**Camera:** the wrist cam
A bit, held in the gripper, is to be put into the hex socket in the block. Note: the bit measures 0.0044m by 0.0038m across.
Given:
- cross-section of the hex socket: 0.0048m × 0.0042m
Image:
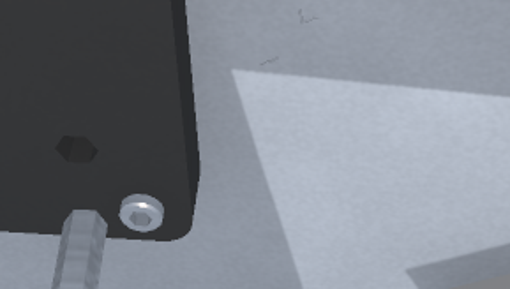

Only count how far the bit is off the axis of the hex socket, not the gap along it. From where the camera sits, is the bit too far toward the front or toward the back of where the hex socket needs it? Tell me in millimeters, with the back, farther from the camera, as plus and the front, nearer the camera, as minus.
-3.9 mm
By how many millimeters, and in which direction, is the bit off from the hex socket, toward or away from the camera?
3.9 mm toward the camera
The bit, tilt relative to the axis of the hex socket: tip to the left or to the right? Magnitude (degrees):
Left, 2.4 deg
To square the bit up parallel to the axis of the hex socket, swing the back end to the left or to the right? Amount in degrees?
Left, 2.4 deg
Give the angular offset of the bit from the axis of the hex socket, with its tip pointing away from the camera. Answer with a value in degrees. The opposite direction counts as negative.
4.8
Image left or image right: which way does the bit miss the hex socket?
Image right
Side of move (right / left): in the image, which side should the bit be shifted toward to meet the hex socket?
Left
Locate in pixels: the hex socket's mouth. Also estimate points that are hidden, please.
[76, 149]
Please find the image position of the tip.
[86, 221]
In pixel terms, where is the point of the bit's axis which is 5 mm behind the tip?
[79, 260]
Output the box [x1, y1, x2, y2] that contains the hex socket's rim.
[55, 135, 97, 163]
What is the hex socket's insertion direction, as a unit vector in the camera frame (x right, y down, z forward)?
[0.12, -0.60, 0.79]
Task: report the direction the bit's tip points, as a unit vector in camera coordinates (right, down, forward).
[0.06, -0.54, 0.84]
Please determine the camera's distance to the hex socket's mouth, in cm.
15.6 cm
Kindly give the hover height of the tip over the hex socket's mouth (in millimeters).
11.9 mm
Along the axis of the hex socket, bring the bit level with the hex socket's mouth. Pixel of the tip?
[107, 132]
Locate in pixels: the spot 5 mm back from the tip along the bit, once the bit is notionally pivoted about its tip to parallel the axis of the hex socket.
[76, 262]
